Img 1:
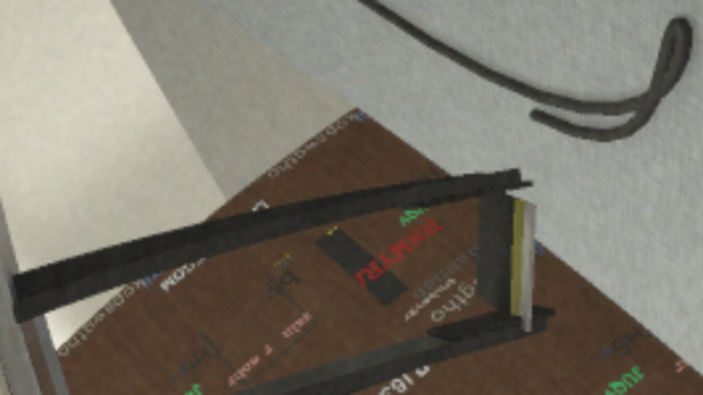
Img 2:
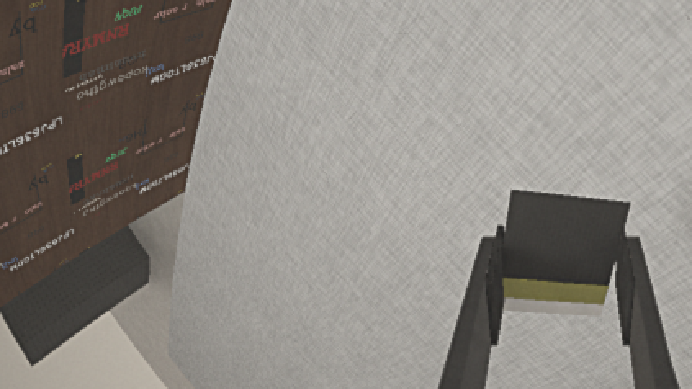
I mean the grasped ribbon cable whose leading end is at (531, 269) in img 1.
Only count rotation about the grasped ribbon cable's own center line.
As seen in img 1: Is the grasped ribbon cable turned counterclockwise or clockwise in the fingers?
Clockwise
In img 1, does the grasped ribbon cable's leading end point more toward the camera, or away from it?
Toward
